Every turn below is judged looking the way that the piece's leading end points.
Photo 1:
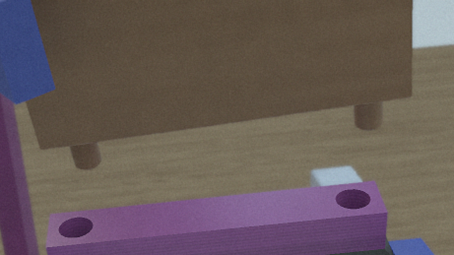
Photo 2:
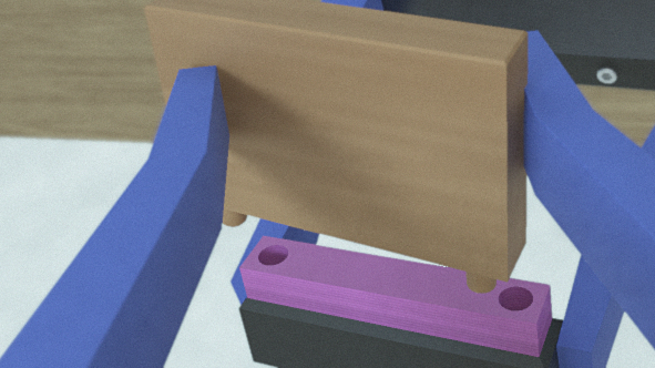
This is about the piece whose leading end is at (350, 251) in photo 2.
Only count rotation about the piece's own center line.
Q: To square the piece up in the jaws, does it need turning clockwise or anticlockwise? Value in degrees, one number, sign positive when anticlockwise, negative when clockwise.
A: 30
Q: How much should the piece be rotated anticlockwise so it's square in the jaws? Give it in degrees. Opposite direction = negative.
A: 30
